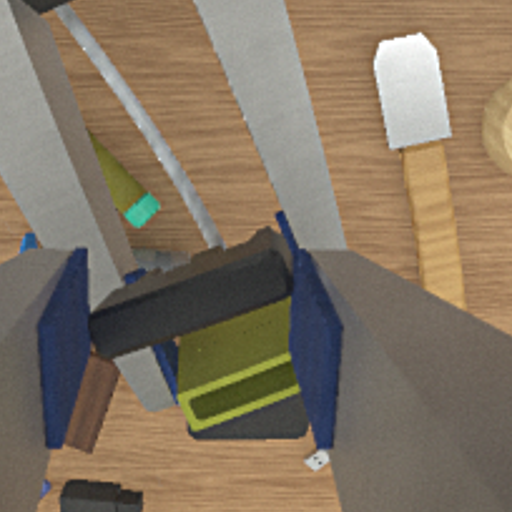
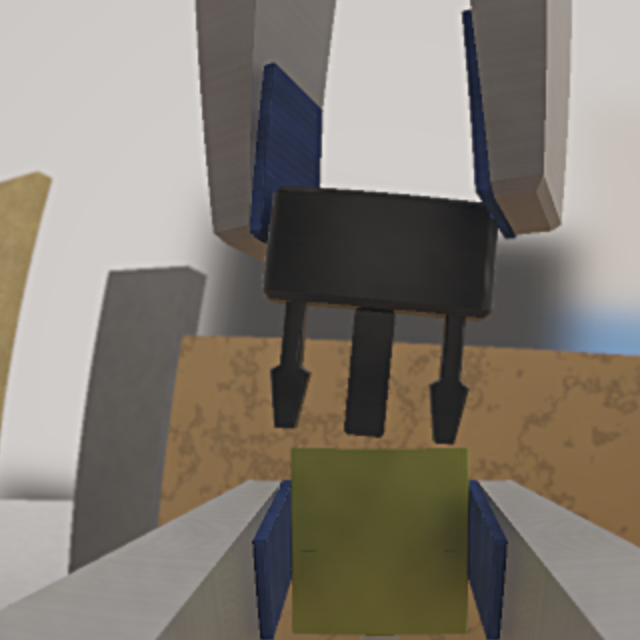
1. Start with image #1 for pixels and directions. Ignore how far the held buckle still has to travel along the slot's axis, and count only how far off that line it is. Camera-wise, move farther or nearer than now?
Farther

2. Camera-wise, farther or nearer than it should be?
Nearer

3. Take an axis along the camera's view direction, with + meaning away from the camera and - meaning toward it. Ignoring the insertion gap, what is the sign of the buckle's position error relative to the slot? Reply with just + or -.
-

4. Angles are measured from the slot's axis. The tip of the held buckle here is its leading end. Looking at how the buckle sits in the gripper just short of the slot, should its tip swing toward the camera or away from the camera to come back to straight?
Its tip should swing 6° toward the camera.

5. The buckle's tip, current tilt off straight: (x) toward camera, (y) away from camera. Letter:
y

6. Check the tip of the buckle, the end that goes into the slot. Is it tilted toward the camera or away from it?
Away from it

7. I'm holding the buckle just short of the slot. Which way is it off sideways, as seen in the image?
Left.

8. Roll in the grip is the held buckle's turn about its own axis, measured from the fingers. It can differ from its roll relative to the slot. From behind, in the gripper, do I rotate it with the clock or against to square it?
with

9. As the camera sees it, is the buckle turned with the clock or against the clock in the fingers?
against

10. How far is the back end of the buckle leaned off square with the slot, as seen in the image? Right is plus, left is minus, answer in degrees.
-7°
